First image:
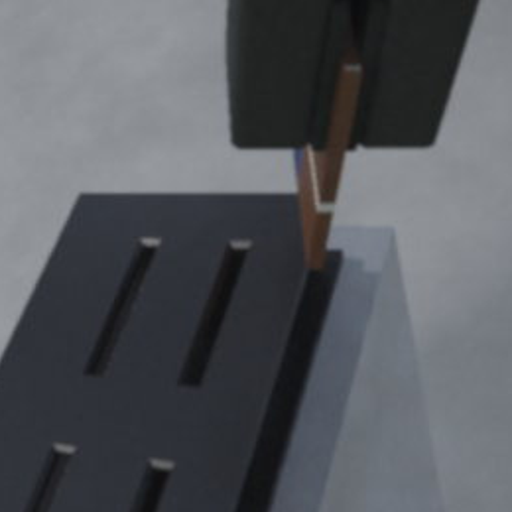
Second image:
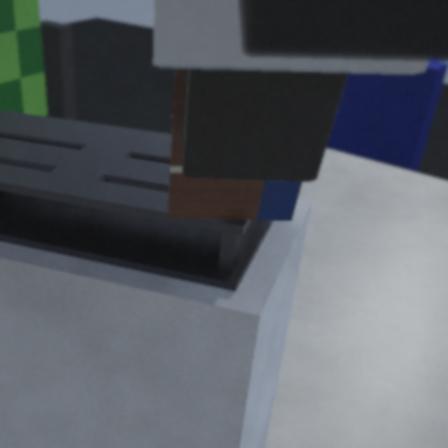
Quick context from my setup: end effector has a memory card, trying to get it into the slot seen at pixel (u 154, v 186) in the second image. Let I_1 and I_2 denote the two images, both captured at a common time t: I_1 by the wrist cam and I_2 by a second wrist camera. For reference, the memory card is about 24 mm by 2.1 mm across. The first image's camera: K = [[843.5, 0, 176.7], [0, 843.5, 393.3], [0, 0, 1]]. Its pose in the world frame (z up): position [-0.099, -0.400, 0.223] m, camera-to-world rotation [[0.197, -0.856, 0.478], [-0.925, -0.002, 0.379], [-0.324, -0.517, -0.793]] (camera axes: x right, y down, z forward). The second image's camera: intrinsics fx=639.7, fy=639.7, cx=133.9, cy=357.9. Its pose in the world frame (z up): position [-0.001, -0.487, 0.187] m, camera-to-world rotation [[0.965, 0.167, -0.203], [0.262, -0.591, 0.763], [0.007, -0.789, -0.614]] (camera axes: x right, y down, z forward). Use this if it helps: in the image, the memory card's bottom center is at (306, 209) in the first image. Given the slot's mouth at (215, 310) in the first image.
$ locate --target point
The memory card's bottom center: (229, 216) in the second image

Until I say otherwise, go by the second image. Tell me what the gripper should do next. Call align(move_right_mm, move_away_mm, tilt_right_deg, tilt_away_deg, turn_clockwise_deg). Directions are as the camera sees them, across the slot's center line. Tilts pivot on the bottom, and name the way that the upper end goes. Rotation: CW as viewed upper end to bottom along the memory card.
align(-15.6, 13.9, -1, 19, 19)
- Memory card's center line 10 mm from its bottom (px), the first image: (315, 155)
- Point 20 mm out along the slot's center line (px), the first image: (169, 214)
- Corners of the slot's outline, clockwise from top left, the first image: (231, 244), (247, 245), (198, 383), (182, 381)
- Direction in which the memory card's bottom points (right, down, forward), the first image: [0.00, 0.55, 0.83]
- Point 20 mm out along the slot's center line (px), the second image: (157, 88)
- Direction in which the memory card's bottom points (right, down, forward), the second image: [0.00, 0.55, 0.83]
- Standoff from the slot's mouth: 0.5 mm
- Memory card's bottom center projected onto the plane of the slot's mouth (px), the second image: (228, 218)
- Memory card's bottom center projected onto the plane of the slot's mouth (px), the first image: (307, 211)
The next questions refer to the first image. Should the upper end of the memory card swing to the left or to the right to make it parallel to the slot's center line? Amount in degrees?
18.3 deg left
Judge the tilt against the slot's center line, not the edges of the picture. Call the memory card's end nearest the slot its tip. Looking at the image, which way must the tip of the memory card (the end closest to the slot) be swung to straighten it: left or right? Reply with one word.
right
